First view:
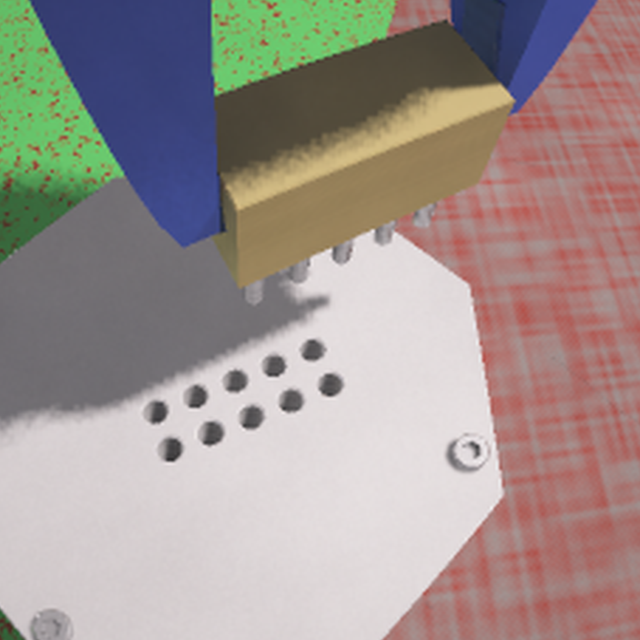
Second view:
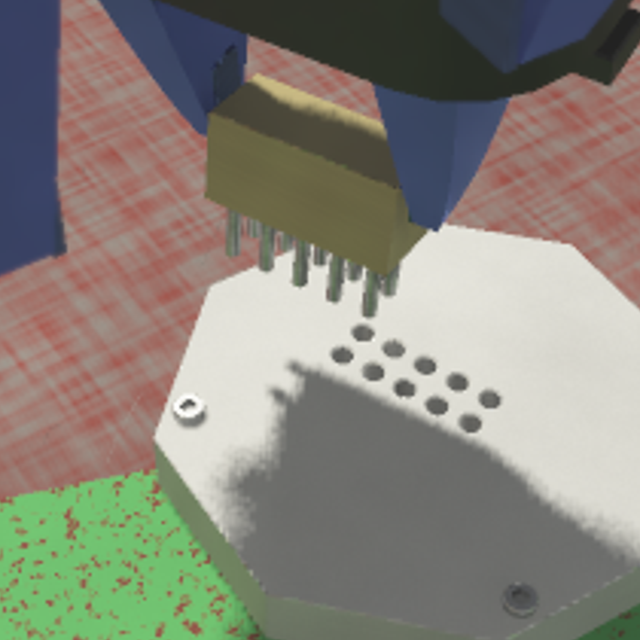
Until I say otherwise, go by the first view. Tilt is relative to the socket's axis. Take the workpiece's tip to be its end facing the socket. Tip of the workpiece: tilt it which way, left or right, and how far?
3° to the right
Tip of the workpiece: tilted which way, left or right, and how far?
3° to the left
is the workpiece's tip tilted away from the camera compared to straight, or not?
yes
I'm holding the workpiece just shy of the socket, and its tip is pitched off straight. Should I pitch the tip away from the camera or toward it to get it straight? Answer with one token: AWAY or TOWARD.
TOWARD
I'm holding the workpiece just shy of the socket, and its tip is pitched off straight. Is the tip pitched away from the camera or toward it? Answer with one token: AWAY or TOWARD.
AWAY
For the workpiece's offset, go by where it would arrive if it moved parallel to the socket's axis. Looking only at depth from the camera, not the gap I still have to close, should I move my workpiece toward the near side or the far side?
Toward the near side.
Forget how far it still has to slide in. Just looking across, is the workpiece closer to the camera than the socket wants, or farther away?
farther away
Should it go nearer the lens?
Yes
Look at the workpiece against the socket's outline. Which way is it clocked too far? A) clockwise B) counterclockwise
B
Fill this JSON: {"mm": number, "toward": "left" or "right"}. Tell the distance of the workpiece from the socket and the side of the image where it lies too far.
{"mm": 17, "toward": "right"}
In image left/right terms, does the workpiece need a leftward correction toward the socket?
Yes
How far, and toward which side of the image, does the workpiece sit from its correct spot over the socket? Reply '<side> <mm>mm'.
right 17mm
